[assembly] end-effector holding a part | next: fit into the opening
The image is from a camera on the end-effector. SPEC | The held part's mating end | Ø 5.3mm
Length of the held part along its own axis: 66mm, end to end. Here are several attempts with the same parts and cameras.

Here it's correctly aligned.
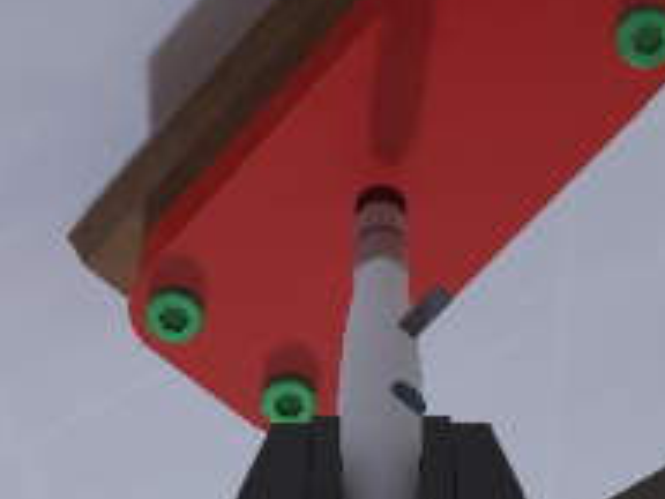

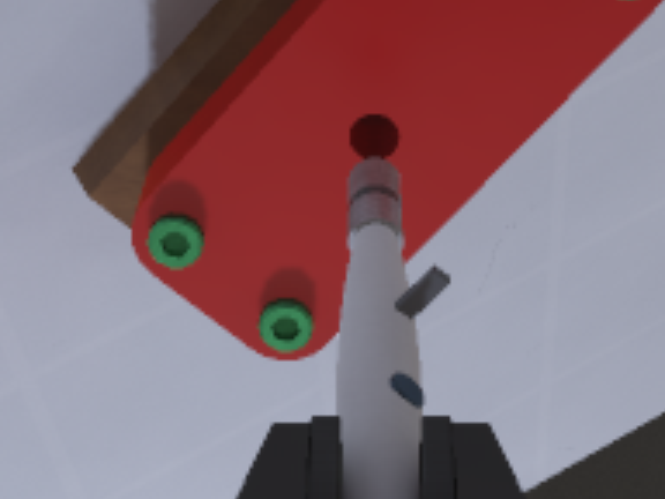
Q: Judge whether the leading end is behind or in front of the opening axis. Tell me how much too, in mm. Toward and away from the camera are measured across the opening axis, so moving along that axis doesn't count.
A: In front, 1.2 mm

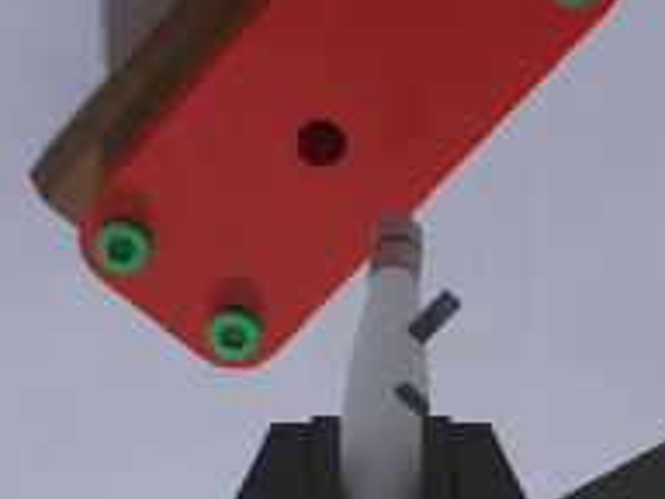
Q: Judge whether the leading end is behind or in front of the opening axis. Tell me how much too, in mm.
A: Behind, 4.3 mm

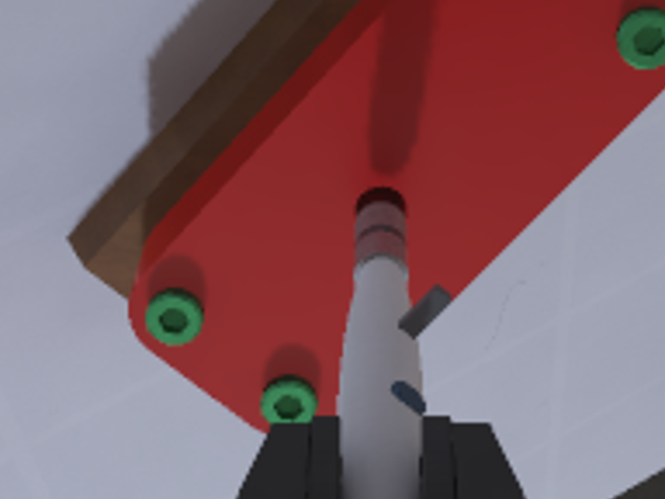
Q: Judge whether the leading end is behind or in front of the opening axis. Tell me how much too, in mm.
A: 0.0 mm

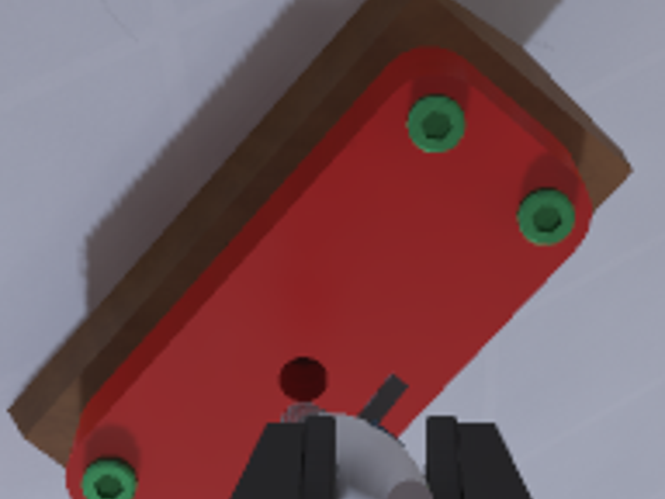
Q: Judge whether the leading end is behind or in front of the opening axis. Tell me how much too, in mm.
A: 0.0 mm
